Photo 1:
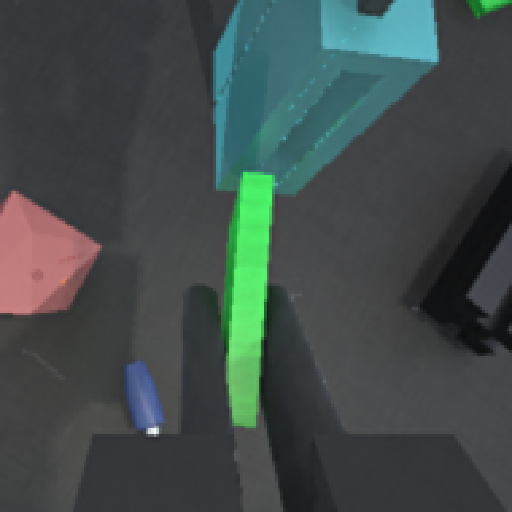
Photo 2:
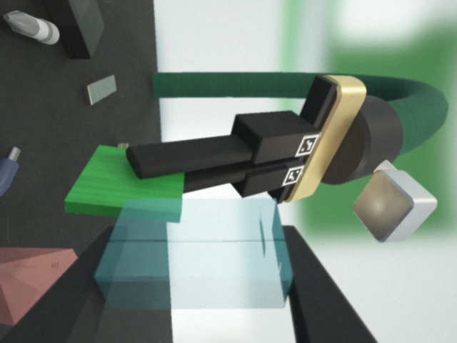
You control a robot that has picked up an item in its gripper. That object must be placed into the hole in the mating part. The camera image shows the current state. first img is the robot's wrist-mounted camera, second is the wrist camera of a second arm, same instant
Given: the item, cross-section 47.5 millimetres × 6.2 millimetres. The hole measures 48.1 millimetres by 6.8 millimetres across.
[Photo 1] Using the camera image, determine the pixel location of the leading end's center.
(248, 205)
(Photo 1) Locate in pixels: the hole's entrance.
(304, 138)
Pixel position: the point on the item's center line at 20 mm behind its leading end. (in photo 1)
(241, 289)
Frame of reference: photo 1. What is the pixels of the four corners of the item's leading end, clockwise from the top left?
(242, 172), (273, 174), (252, 229), (229, 227)
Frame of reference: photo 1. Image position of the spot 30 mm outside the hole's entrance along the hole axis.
(311, 293)
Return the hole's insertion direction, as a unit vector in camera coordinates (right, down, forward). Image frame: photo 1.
[0.00, -0.97, 0.24]
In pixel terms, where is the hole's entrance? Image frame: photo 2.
(202, 214)
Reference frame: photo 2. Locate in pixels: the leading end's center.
(125, 212)
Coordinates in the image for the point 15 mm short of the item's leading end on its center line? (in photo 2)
(131, 191)
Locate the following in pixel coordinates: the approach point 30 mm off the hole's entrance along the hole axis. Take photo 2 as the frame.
(206, 172)
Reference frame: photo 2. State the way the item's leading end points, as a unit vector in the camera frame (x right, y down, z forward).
[0.10, 0.54, -0.84]
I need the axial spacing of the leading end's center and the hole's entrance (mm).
2.0 mm
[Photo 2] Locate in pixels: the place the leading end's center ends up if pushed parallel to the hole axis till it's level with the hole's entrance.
(123, 216)
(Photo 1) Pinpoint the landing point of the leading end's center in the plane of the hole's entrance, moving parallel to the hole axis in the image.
(248, 197)
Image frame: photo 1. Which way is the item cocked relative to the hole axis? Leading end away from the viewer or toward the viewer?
Toward
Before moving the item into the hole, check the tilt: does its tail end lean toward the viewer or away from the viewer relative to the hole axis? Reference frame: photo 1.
Away
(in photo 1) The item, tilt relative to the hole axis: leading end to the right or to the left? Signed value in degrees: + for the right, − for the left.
6
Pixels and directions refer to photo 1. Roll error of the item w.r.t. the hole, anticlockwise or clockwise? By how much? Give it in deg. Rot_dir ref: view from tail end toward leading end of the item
Anticlockwise, 13 deg
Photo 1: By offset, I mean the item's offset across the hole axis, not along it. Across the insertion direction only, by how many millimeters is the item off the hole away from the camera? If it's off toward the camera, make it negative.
+31.0 mm
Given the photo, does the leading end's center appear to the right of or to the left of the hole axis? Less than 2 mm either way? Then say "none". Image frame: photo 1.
Left
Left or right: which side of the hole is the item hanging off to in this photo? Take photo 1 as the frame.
left
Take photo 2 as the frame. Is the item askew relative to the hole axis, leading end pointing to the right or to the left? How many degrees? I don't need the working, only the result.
Right, 3 deg
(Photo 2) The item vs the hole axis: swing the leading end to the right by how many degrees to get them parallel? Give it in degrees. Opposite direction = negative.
-3
